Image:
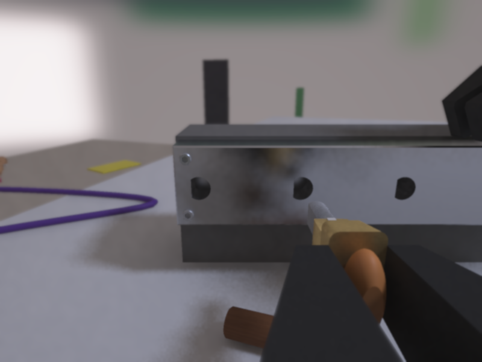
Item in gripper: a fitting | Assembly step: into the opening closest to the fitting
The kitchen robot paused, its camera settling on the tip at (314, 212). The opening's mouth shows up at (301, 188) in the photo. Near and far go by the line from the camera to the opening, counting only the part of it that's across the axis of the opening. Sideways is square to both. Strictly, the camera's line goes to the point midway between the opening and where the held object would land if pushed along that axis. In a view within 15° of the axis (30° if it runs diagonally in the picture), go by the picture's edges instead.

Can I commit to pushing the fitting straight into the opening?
Yes. It's lined up and straight, so slide it straight in.
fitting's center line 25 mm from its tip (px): (334, 246)
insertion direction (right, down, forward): [0.00, -0.29, 0.96]
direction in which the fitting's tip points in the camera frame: [0.00, -0.29, 0.96]
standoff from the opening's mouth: 28 mm
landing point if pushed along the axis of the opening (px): (301, 188)
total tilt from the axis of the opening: 0°
